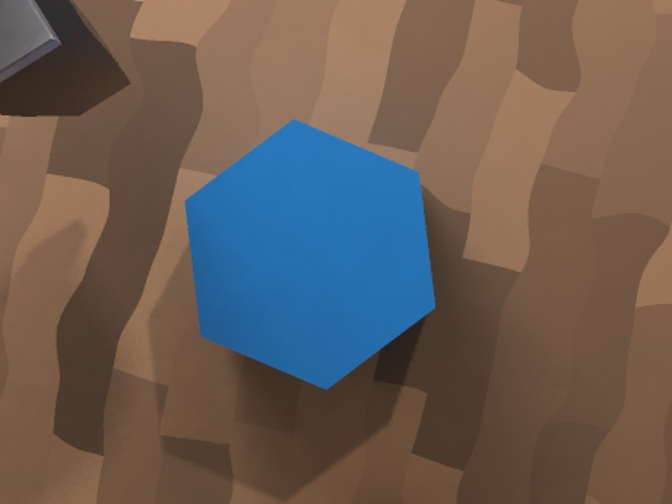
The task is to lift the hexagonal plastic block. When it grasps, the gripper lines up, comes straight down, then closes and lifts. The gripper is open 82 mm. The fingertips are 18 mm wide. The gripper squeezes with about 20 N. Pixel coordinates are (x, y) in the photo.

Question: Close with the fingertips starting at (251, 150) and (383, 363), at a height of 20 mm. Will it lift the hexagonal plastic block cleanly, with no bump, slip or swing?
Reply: Yes.
